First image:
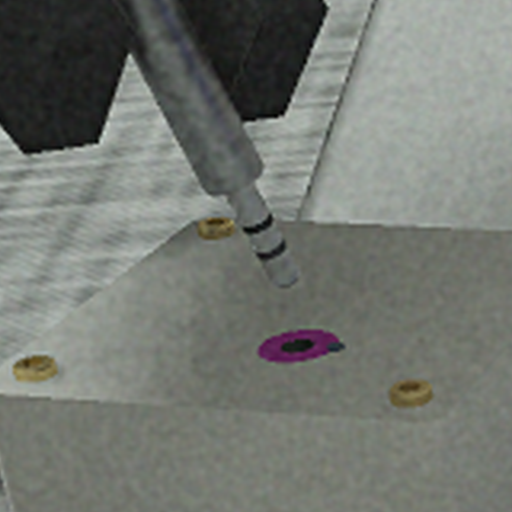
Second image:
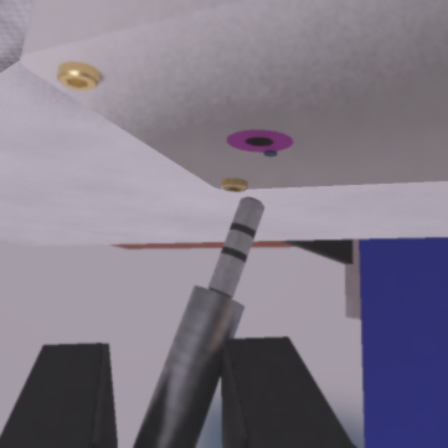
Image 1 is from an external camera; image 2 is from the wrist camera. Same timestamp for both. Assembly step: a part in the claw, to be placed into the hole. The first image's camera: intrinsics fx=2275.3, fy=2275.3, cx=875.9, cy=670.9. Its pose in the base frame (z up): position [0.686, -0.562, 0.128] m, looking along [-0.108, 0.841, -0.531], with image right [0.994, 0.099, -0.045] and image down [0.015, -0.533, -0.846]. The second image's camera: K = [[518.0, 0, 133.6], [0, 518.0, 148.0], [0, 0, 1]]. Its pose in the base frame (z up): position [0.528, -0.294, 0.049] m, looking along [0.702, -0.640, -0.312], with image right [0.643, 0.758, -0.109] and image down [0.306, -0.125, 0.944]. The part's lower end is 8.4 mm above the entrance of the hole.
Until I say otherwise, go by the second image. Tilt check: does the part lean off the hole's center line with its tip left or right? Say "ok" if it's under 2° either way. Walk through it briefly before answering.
Tip at (253, 200)
30 mm back along its center line: (173, 420)
If it were straight, that would be at (244, 441)
The difference has a component of 71.3 px left
At about 8.32 px/mm, that's 71.3 / 8.32 = 8.6 mm
Its tail end leans asin(8.6 / 30) = 17° that way, so its tip points right
Final answer: right
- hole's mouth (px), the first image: (298, 346)
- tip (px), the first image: (288, 281)
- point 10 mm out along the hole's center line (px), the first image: (282, 264)
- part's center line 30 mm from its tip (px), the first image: (166, 48)
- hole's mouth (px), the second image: (259, 141)
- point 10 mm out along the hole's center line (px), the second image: (256, 210)
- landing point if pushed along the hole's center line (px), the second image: (255, 143)
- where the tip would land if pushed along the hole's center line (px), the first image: (301, 349)
